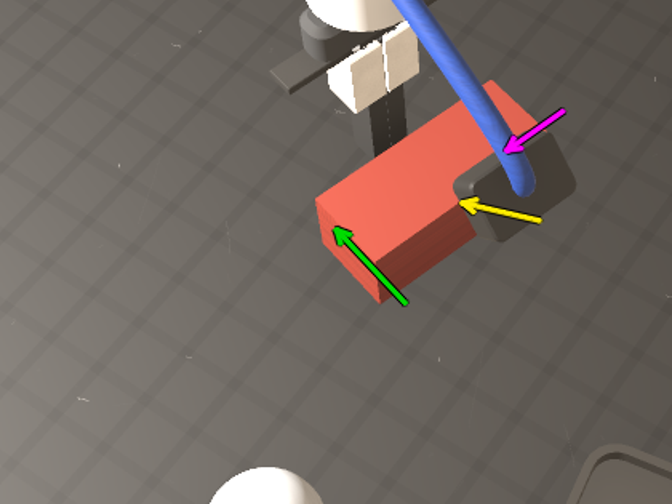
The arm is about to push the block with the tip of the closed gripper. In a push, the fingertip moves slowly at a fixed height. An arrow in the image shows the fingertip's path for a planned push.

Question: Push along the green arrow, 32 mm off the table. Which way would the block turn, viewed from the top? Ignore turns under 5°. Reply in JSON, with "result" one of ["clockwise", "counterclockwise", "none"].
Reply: {"result": "clockwise"}
